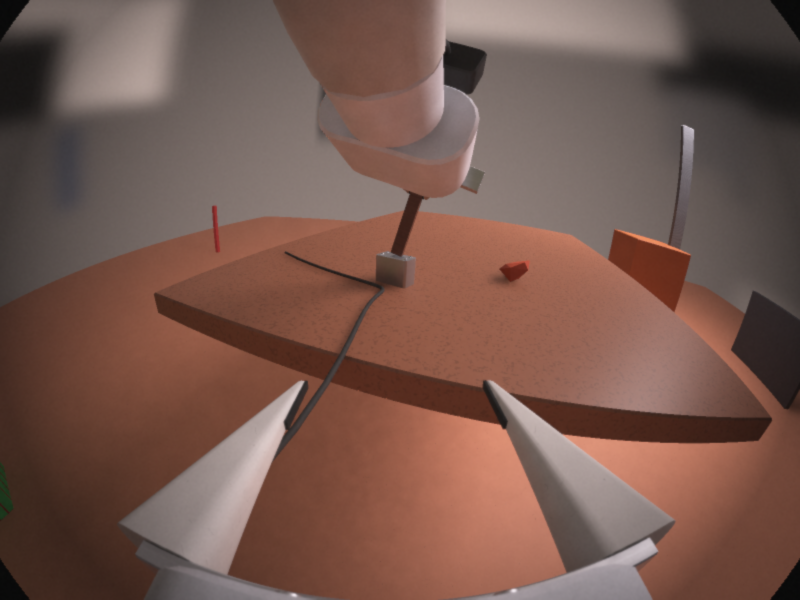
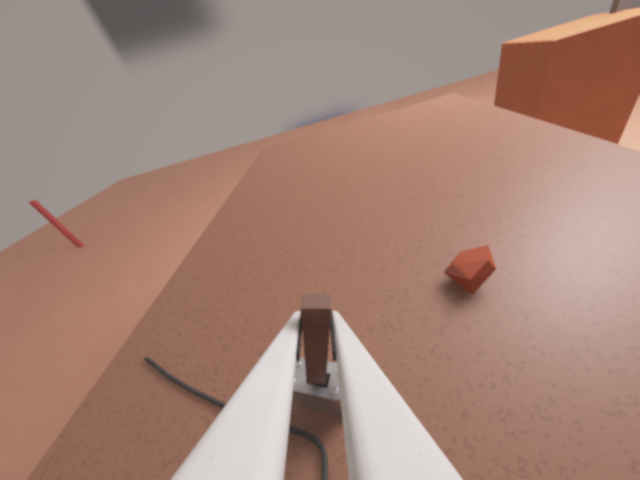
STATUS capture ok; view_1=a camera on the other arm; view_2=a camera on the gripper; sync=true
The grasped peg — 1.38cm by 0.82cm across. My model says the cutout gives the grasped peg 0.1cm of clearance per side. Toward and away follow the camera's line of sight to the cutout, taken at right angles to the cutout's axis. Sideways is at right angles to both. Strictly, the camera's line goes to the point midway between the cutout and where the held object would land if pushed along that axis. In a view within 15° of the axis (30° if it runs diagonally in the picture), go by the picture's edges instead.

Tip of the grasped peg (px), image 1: (396, 253)
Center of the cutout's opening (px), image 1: (397, 256)
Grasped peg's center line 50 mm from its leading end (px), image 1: (410, 214)
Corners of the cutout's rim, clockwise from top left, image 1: (389, 256), (394, 254), (405, 257), (401, 258)
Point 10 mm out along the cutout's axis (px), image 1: (398, 248)
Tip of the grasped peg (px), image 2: (316, 377)
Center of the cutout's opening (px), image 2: (319, 378)
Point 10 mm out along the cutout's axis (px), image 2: (315, 372)
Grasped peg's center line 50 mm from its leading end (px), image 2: (316, 344)
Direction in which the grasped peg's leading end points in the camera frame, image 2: [-0.01, 0.75, 0.66]
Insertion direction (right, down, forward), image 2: [0.26, 0.78, 0.57]
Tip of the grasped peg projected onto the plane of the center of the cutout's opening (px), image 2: (317, 379)
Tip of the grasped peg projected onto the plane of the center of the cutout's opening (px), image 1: (396, 256)

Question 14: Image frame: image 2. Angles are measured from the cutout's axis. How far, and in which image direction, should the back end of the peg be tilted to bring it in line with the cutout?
11° to the left

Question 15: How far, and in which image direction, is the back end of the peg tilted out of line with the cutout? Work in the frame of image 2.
11° to the right

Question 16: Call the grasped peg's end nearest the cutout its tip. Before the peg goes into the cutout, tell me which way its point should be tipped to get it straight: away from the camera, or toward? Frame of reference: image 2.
Toward

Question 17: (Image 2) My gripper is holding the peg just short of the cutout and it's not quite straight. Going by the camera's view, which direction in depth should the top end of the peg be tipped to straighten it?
Away from the camera

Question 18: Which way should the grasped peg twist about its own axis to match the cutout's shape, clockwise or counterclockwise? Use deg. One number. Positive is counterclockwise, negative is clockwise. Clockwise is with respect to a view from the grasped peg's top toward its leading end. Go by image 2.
-17

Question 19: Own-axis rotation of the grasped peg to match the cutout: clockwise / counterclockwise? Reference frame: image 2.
Clockwise

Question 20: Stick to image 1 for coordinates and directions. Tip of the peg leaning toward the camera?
No

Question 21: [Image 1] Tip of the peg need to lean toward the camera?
Yes

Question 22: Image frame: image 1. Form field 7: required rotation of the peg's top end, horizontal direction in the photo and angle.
Left, 14°

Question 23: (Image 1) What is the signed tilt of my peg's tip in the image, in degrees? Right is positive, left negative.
-14°
